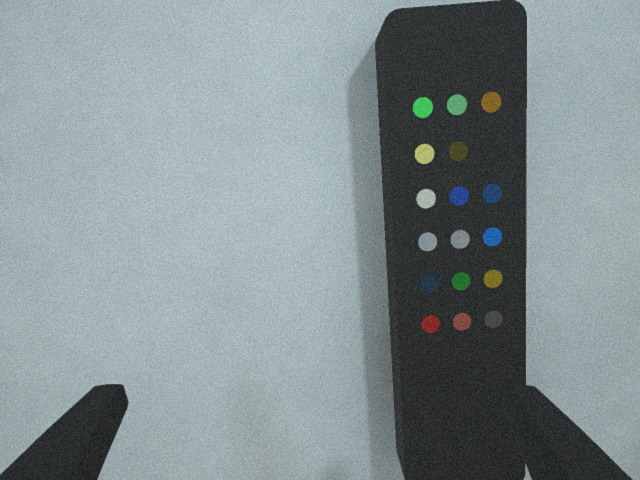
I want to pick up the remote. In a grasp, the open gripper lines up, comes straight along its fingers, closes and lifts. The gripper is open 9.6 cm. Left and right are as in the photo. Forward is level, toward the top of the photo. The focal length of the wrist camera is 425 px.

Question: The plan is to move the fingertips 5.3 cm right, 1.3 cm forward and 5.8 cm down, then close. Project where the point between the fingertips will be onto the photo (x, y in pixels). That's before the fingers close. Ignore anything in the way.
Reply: [453, 284]

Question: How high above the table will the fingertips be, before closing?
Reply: 1.7 cm

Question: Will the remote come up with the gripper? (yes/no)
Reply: yes
